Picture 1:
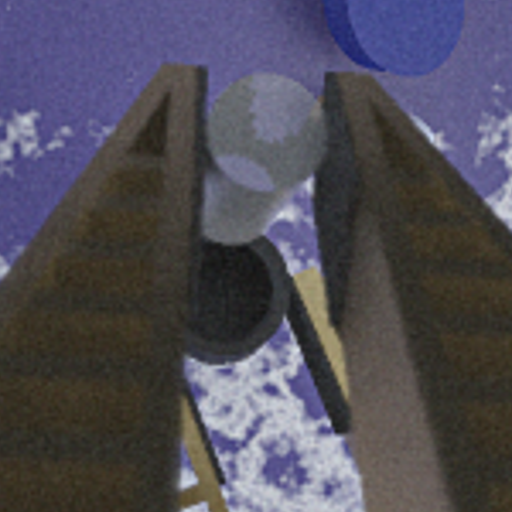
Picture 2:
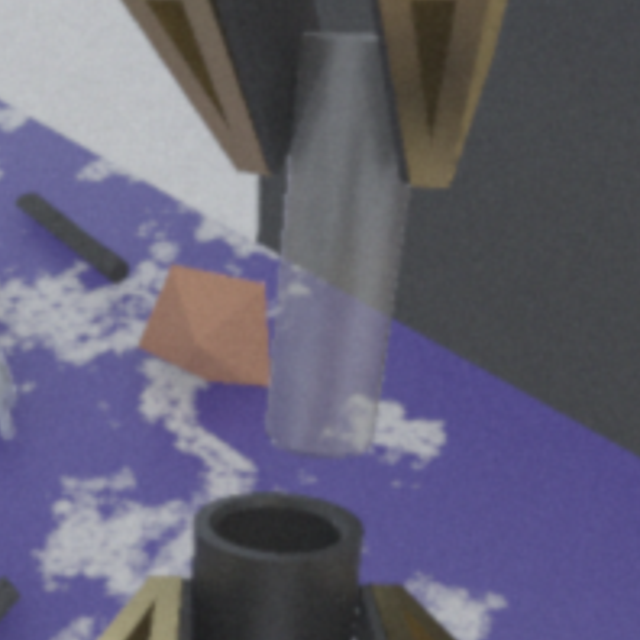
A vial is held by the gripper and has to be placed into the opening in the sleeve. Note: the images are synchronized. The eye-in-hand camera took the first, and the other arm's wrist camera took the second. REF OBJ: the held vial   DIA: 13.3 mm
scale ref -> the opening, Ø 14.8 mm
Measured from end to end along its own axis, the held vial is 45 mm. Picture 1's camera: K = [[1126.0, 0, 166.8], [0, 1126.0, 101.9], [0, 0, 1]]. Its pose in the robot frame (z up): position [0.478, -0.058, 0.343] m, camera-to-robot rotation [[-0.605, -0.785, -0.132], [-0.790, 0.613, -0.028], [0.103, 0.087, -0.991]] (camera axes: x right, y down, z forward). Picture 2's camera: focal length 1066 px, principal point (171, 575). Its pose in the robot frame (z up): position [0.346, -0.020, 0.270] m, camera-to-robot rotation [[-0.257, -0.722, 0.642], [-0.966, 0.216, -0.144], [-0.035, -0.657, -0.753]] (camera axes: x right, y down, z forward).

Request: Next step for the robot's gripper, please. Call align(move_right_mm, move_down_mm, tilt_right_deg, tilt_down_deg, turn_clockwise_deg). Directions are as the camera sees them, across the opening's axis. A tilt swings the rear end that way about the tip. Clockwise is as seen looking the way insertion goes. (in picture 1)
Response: align(-0.9, 11.9, -2, -2, 0)
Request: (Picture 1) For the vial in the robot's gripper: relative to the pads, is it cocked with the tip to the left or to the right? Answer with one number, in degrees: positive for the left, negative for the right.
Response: 2
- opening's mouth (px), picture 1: (224, 287)
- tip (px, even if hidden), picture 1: (230, 200)
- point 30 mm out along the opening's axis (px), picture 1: (234, 256)
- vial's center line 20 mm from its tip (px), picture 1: (244, 174)
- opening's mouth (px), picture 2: (278, 523)
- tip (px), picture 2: (318, 440)
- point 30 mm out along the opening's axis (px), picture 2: (295, 263)
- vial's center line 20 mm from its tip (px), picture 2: (337, 278)
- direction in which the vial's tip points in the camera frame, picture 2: [-0.04, 0.87, 0.49]
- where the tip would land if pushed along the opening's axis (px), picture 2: (314, 490)
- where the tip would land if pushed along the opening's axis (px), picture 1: (228, 209)
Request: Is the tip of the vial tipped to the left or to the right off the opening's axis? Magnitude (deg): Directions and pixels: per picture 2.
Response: left, 2°
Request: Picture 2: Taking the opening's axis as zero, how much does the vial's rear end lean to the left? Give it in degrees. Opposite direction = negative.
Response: -2
